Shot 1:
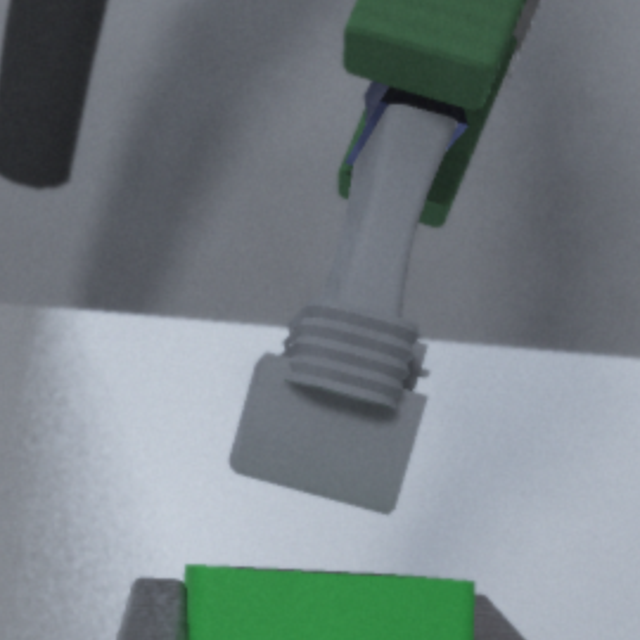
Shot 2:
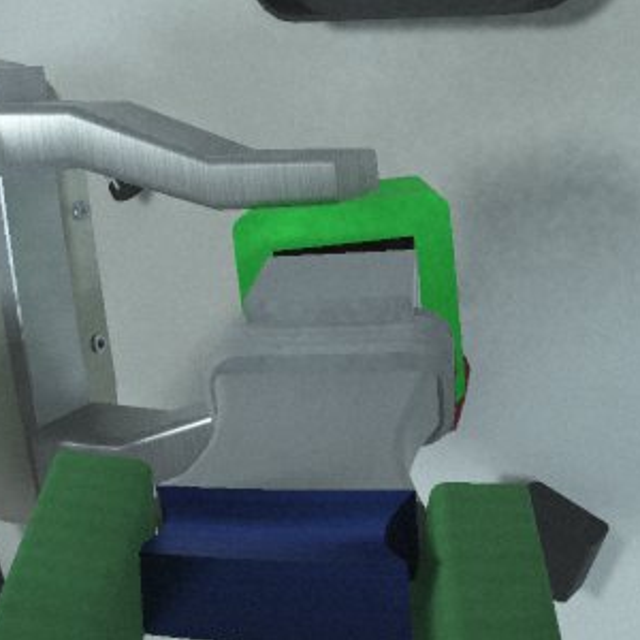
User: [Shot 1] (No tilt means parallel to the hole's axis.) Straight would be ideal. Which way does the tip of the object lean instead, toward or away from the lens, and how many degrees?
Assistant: Away from the lens, 6.1°
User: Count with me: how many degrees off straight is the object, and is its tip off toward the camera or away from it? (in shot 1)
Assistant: 6.1 degrees, away from the camera.
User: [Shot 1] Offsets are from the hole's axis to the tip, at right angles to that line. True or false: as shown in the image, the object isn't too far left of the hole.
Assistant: False
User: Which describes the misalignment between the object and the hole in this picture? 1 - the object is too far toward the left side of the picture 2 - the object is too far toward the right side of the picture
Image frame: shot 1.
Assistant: 1
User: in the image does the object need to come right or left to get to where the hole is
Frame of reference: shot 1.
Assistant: right
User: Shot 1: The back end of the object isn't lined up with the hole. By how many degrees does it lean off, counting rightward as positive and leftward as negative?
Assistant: +13.5°
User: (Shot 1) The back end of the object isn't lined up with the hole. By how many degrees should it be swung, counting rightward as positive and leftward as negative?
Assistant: -13.5°
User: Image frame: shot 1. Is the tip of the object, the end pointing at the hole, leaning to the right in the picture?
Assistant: No
